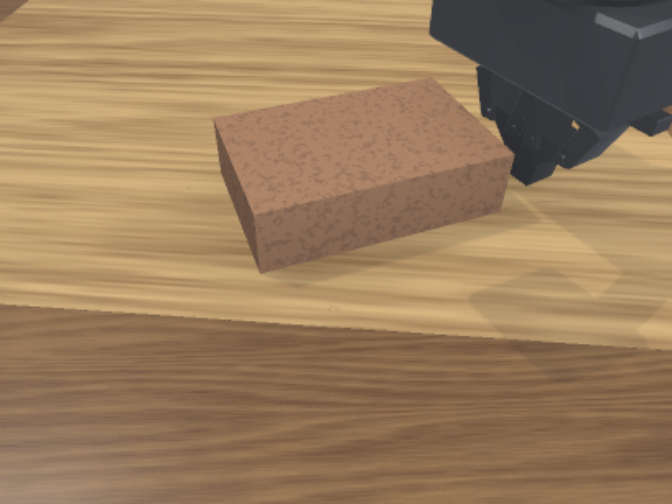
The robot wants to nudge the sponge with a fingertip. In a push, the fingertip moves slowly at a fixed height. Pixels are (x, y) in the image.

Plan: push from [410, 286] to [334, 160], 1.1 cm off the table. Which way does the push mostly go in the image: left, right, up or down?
up

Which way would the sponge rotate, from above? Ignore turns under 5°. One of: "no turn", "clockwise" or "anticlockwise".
clockwise
